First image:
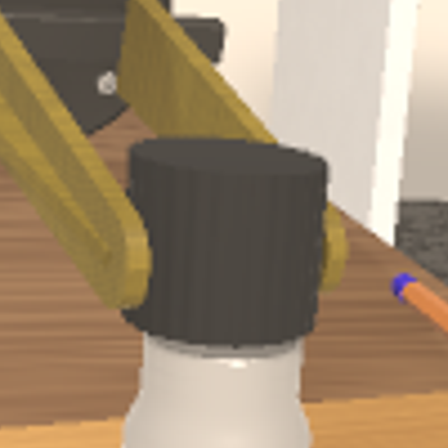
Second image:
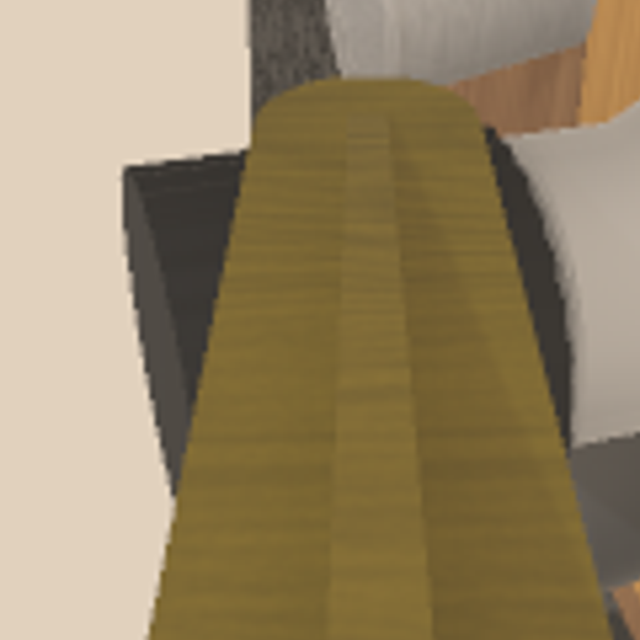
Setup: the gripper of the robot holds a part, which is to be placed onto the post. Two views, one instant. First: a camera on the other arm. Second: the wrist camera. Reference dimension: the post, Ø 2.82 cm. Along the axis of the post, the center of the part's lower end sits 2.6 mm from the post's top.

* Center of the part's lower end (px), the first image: (219, 317)
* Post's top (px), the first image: (224, 334)
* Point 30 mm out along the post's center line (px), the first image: (234, 168)
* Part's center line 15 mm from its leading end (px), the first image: (225, 236)
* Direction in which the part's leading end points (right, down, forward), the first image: [-0.11, 0.94, 0.31]
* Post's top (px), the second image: (516, 296)
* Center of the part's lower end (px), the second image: (497, 315)
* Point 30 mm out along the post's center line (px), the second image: (181, 356)
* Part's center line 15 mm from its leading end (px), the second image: (332, 345)
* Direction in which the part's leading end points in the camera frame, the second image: [0.94, -0.18, 0.29]
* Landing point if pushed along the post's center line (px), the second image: (525, 310)
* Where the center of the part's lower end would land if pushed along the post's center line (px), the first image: (219, 331)
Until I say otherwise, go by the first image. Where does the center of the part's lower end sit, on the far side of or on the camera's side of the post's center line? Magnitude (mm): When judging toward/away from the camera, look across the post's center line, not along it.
2.0 mm to the far side
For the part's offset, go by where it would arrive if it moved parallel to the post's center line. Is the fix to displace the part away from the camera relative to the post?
No
